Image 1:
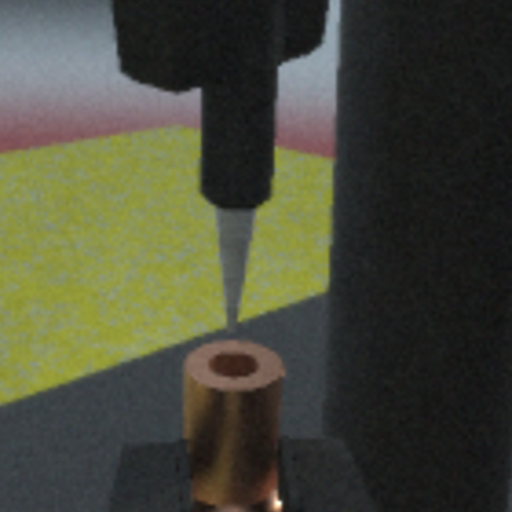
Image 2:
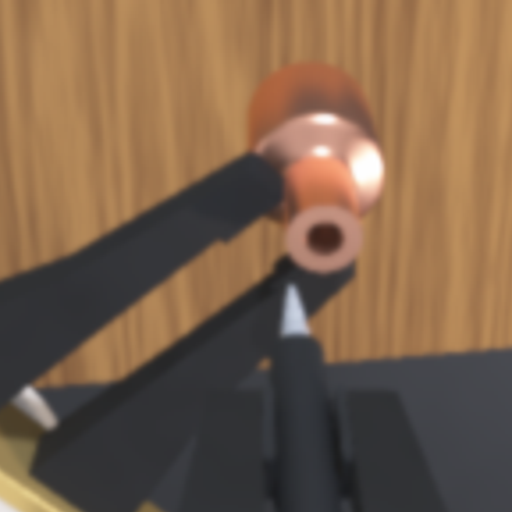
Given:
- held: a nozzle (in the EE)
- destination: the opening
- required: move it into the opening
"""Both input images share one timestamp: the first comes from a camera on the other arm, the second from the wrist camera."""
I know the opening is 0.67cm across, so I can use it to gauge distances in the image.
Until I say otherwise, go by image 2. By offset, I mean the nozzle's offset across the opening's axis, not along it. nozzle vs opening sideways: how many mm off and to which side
6 mm, left

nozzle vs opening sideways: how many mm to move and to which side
6 mm, right

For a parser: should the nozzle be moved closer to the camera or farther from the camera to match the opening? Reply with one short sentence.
It should be moved closer to the camera.

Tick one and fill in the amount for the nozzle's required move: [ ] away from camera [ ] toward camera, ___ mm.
Toward camera, 3 mm

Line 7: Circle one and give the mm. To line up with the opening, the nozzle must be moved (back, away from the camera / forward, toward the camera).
Forward, toward the camera, 3 mm
